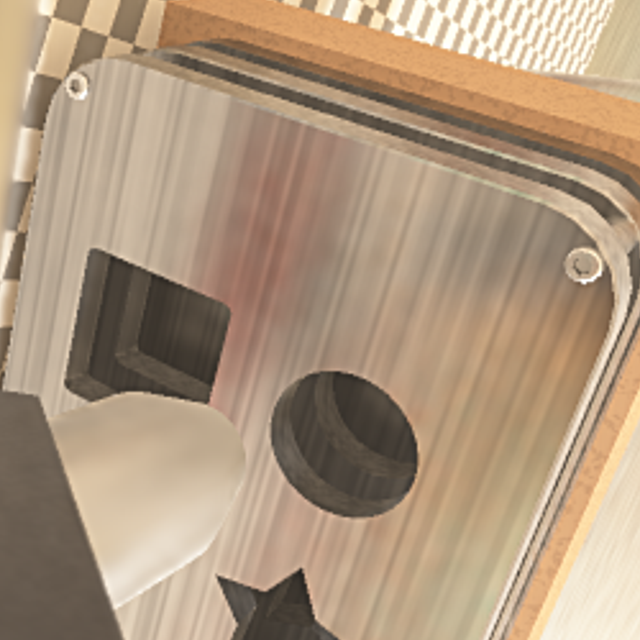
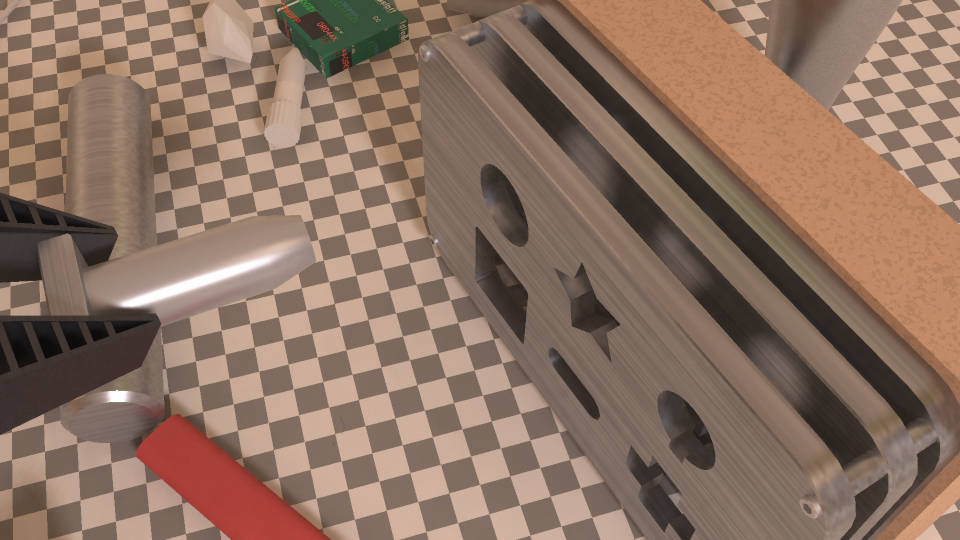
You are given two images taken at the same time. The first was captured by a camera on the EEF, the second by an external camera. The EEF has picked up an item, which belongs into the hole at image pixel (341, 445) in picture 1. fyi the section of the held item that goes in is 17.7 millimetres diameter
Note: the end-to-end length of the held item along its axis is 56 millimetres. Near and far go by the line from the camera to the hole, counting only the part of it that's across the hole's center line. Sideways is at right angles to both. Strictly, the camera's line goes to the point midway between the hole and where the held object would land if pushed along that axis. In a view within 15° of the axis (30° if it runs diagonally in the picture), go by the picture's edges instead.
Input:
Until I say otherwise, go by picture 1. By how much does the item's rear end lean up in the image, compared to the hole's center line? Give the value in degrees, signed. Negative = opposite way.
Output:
4

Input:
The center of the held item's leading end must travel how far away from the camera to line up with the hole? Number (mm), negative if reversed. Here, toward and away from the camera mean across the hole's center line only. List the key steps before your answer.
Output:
Picture 1: tip at [195, 456], hole at [341, 445]
Picture 2: tip at [307, 238], hole at [503, 205]
Let g be the gap along the axis, d the offset away from picture 1's camera, and s the offset downward in picture 1
s ≈ -9.4 mm
In picture 1 it looks 12.0 mm out along the axis: 0.54 g + 0.84 d + 0.04 s = 12.0
In picture 2 it looks 45.0 mm out along the axis: 0.93 g - 0.03 d - 0.36 s = 45.0
Solving: g = 44.3 mm, d = -13.7 mm
So: 13.7

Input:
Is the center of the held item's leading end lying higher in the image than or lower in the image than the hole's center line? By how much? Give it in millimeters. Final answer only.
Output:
Higher, 9.4 mm

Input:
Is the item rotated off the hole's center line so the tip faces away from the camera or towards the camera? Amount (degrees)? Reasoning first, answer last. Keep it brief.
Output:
Tip at [195, 456]
20 mm back along its center line: [91, 506]
If it were straight, that would be at [85, 533]
The difference has a component of 19.2 px towards the camera
At about 7.9 px/mm, that's 19.2 / 7.9 = 2.4 mm
Its rear end leans asin(2.4 / 20) = 7° that way, so its tip points away from the camera
So: Away, 7 degrees
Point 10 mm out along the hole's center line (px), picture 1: [310, 471]
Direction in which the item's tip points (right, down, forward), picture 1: [0.58, -0.14, 0.80]
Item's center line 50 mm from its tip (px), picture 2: [91, 307]
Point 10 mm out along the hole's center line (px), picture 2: [468, 222]
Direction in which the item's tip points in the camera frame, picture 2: [0.92, -0.32, 0.23]
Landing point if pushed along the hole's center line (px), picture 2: [468, 166]
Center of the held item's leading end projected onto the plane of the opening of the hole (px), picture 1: [363, 338]

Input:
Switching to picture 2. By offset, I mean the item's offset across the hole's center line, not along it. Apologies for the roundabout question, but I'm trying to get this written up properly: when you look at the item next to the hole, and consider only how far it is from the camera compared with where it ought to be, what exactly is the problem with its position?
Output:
It's too far from the camera
